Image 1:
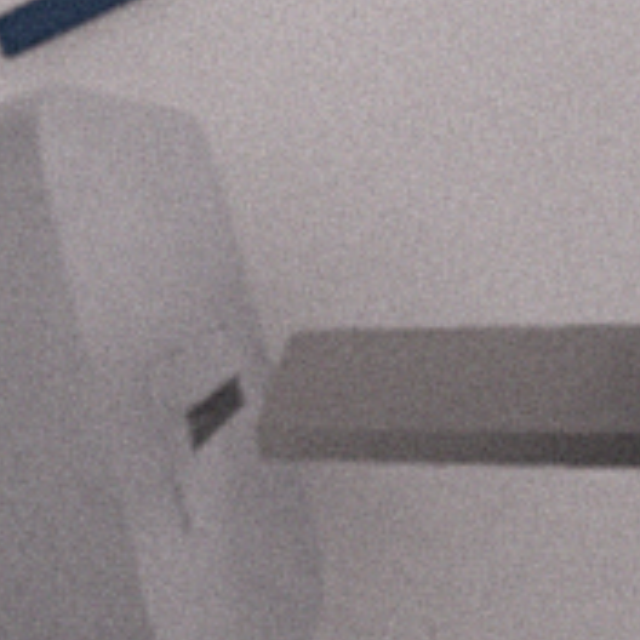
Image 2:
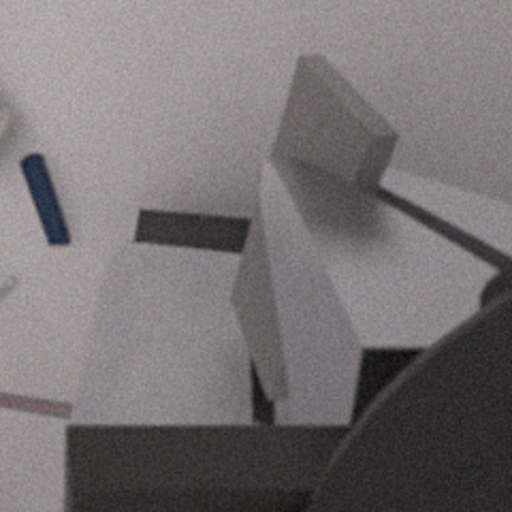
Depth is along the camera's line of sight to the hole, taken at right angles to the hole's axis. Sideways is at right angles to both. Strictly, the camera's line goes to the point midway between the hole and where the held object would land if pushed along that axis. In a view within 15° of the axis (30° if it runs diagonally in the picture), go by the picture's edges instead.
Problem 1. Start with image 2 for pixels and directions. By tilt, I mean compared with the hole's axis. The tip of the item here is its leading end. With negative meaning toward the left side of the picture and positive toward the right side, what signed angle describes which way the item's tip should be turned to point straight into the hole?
+12°
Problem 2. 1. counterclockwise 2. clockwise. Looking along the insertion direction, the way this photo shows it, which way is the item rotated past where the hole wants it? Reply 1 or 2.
1
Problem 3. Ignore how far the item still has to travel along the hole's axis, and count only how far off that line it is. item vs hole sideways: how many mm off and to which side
0.9 mm, left
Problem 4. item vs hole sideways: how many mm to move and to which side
0.9 mm, right
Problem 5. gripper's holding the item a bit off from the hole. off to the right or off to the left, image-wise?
to the left
